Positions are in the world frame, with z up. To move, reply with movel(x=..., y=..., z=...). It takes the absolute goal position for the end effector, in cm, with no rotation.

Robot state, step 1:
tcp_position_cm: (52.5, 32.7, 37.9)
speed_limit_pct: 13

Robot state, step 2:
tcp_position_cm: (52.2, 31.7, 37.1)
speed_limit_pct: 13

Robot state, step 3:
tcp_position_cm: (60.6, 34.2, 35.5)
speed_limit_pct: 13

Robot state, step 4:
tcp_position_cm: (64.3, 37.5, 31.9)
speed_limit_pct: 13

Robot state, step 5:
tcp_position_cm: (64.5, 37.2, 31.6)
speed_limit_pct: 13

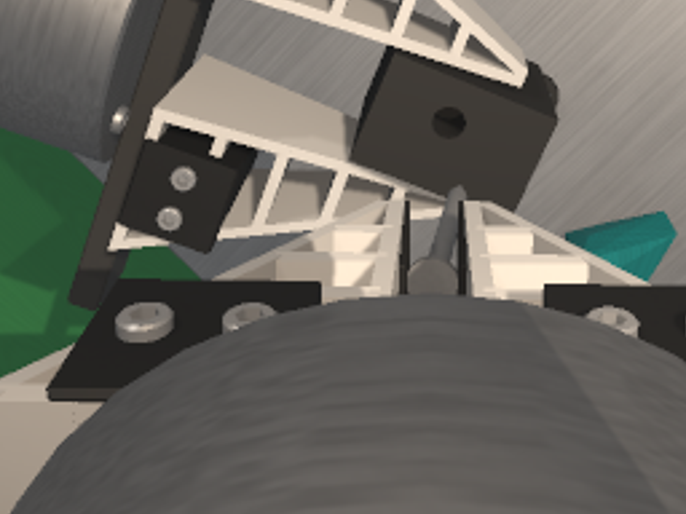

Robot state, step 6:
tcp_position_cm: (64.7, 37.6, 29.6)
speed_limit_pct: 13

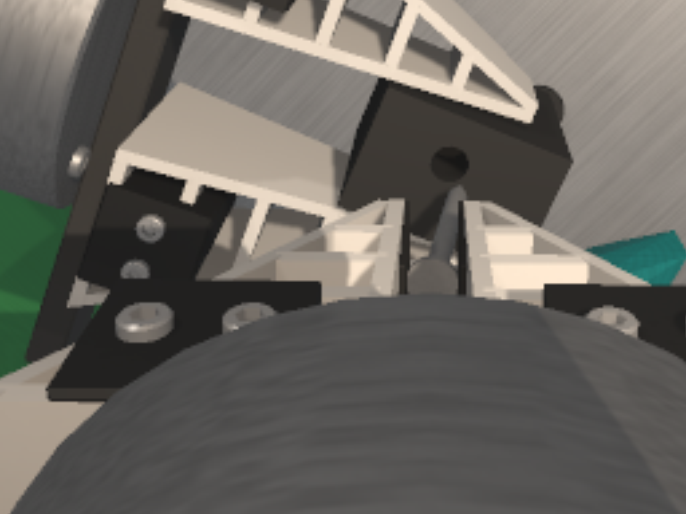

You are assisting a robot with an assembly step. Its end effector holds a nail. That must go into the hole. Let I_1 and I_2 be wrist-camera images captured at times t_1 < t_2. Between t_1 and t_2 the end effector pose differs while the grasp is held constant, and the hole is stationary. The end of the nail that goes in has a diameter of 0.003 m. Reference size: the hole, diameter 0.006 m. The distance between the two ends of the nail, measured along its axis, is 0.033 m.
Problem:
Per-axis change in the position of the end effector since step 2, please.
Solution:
(12.5, 5.9, -7.5)
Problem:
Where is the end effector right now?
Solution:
(64.7, 37.6, 29.6)
